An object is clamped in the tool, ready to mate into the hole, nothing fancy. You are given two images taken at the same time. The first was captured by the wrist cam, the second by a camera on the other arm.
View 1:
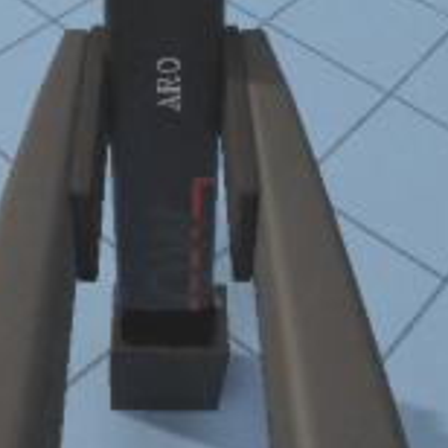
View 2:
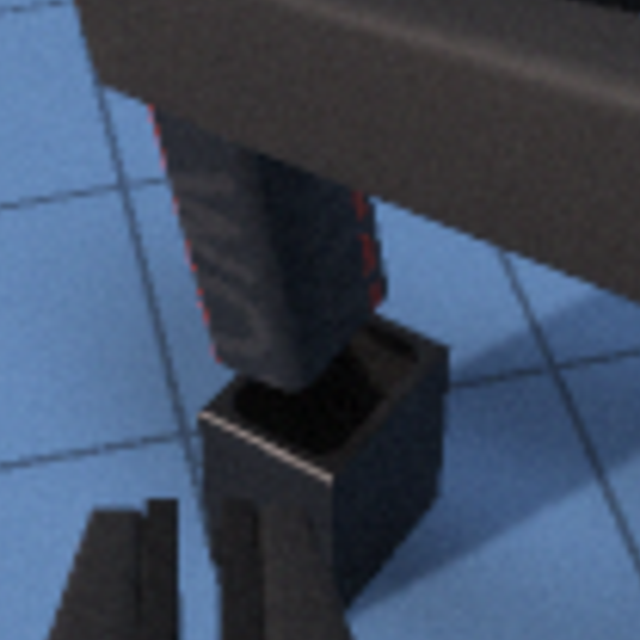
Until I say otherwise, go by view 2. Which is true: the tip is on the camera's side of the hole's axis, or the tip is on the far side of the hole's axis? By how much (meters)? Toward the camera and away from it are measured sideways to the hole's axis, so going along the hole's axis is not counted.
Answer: far side, 0.0001 m

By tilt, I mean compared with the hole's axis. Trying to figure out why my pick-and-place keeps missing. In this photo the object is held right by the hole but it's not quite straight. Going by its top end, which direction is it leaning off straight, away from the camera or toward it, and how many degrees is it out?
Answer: Away from the camera, 3°

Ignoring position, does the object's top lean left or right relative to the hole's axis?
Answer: left
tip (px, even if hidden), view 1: [165, 288]
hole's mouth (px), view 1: [169, 317]
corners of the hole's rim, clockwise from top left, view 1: [122, 288], [217, 291], [219, 346], [120, 344]
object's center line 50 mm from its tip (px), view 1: [164, 57]
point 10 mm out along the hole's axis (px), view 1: [172, 288]
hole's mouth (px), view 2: [326, 377]
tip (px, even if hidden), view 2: [303, 327]
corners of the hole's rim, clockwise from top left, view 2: [324, 300], [426, 348], [328, 460], [223, 406]
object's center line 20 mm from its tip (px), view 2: [267, 164]
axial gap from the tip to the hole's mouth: 0.0070 m
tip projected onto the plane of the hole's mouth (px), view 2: [303, 377]
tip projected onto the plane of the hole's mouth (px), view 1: [163, 309]
